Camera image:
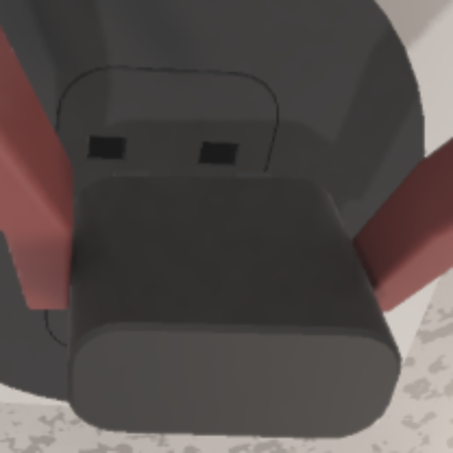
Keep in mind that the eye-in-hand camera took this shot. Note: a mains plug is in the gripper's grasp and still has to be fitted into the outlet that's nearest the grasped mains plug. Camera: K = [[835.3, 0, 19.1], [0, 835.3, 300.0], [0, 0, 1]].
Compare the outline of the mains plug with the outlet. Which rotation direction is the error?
Counterclockwise
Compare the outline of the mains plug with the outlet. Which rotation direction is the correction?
Clockwise
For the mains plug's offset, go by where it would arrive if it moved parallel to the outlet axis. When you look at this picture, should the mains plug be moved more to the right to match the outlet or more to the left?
left
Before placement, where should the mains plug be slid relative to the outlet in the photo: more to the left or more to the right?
It should be slid more to the left.
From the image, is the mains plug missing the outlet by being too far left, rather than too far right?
No
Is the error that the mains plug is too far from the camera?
Yes
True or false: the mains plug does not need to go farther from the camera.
True
